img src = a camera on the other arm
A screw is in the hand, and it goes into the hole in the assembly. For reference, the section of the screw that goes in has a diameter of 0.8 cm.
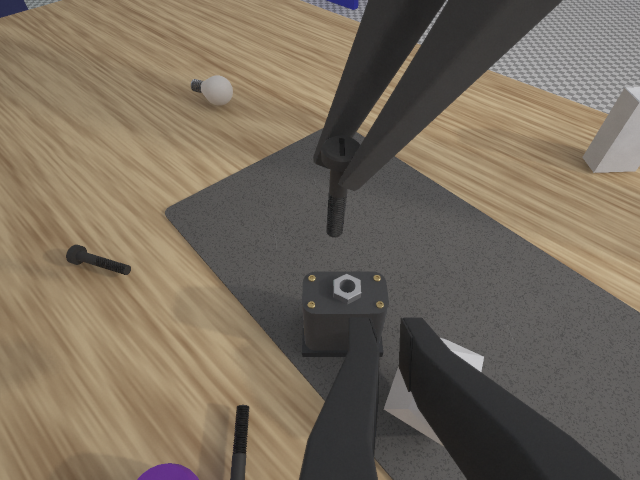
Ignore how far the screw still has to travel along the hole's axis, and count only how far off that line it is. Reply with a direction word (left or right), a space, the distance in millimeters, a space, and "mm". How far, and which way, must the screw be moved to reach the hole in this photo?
right 8.4 mm
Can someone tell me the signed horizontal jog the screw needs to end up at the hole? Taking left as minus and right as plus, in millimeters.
+8.4 mm
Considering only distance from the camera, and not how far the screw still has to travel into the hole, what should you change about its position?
Move it farther from the camera
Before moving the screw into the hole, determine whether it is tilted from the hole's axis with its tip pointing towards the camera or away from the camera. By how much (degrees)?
Away, 1.9°
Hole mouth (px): (347, 285)
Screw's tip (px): (334, 231)
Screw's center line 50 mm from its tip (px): (342, 147)
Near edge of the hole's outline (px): (346, 292)
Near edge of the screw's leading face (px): (334, 237)
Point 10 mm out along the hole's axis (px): (348, 275)
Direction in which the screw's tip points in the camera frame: [-0.03, 0.62, 0.78]
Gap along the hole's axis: 54.2 mm
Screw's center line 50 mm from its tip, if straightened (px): (337, 144)
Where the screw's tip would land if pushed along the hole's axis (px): (332, 294)
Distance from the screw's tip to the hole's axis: 10.6 mm
